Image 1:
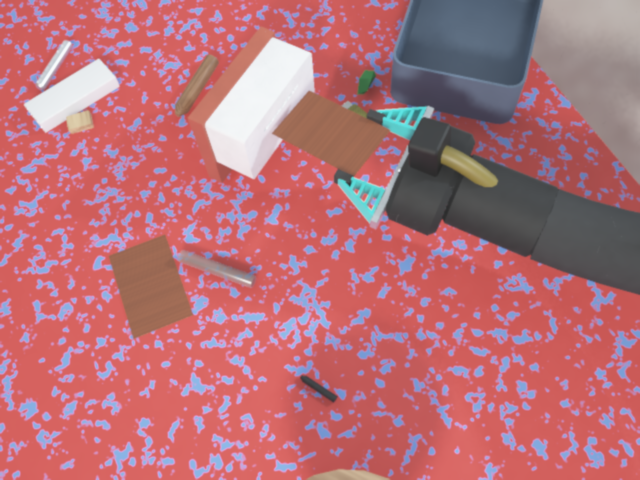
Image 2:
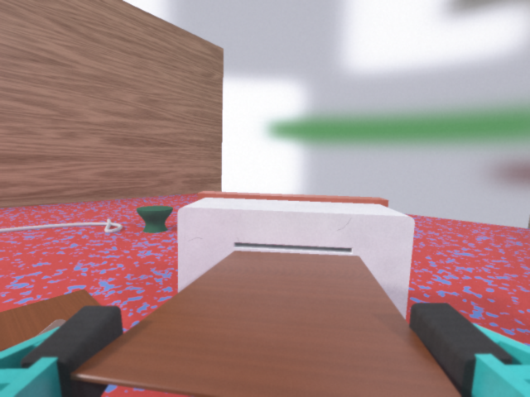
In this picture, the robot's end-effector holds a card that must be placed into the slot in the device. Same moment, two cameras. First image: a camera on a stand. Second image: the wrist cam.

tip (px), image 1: (290, 111)
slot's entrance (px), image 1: (281, 108)
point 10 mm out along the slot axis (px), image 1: (290, 112)
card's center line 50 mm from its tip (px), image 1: (336, 135)
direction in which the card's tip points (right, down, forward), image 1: [-0.80, -0.47, 0.37]
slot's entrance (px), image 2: (292, 247)
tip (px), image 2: (294, 253)
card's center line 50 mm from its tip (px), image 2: (281, 297)
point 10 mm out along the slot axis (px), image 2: (293, 254)
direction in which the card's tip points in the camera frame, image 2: [0.17, -0.02, 0.98]
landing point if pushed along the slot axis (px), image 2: (293, 247)
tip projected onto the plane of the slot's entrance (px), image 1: (281, 107)
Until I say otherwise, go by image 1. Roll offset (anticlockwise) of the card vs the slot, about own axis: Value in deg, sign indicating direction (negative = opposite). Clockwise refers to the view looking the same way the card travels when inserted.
2.2
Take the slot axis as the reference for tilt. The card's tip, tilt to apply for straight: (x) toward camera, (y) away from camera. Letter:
x
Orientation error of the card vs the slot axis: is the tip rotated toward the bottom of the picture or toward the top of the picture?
up
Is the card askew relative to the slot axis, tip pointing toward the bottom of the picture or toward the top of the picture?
up
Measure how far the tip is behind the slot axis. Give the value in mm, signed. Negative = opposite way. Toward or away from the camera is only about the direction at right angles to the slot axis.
0.2
